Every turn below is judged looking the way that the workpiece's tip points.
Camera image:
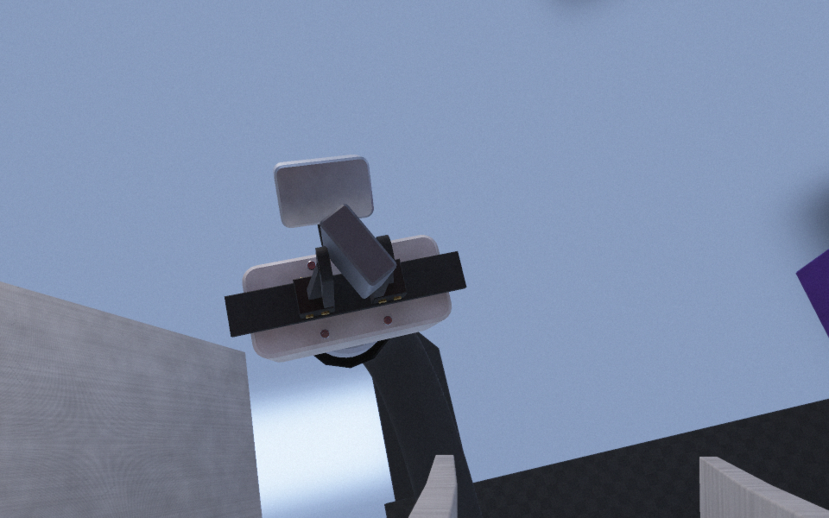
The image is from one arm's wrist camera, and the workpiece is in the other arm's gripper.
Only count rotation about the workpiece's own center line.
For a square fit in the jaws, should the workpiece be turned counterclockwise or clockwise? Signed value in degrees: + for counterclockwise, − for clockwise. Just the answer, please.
28.0
